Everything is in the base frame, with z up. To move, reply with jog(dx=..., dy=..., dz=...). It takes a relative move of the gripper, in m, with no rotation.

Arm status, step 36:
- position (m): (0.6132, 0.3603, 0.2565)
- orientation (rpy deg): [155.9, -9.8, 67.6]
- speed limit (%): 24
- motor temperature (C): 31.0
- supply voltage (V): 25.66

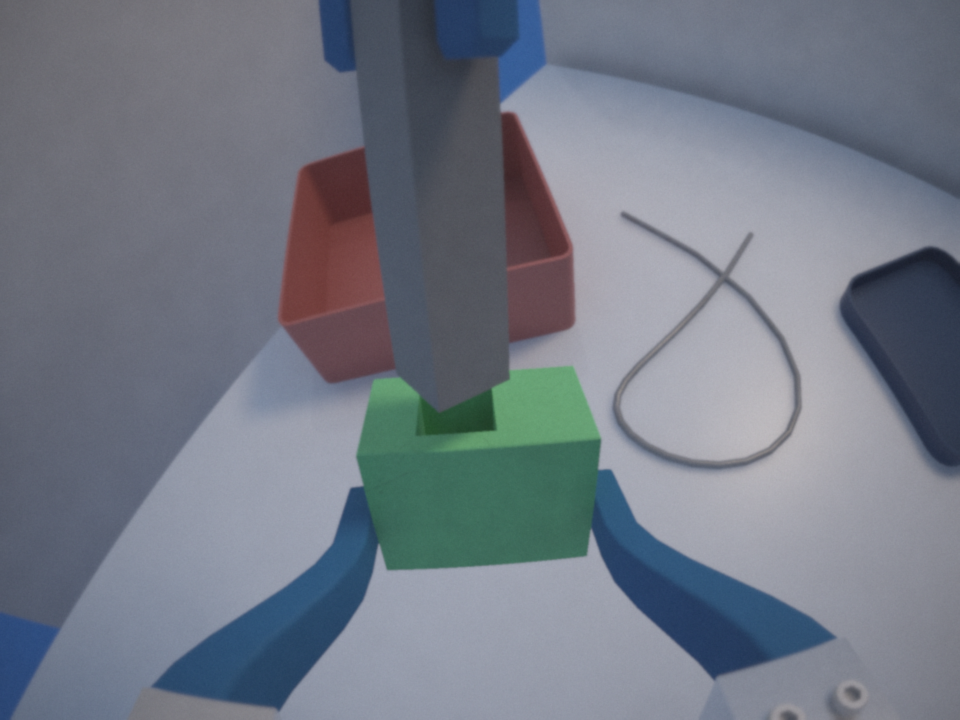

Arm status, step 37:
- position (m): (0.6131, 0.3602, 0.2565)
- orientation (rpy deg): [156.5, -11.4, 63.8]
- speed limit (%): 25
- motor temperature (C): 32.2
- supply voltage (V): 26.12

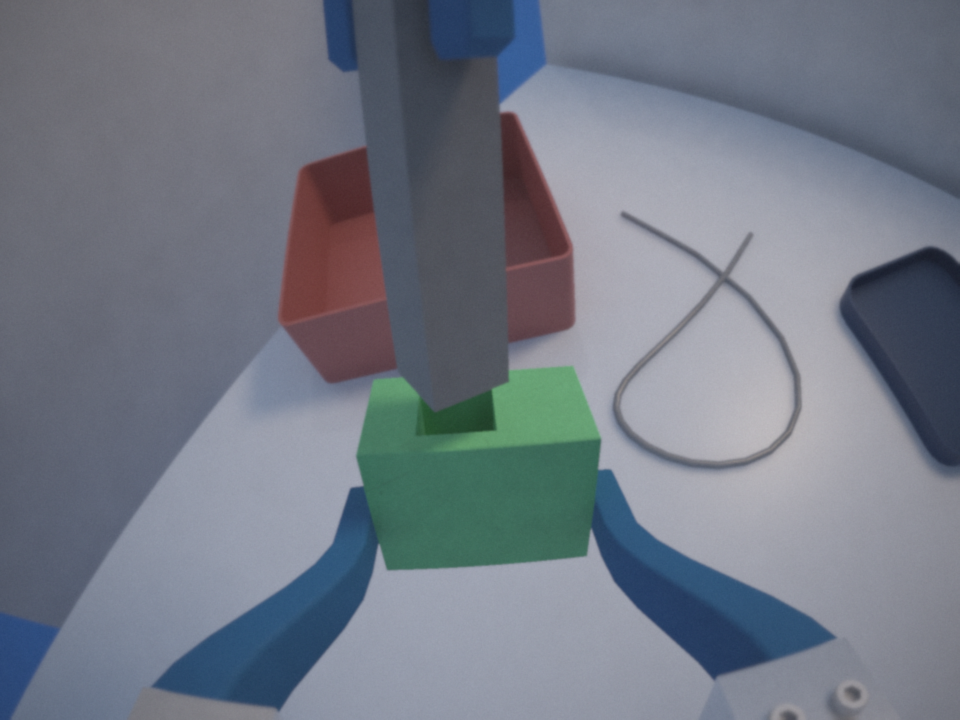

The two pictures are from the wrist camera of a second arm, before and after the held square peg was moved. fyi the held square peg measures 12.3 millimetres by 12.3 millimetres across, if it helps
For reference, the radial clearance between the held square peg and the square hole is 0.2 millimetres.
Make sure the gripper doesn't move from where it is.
jog(dx=0.0000, dy=0.0000, dz=0.0000)
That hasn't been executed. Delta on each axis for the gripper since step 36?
(-0.0001, -0.0001, 0.0000)
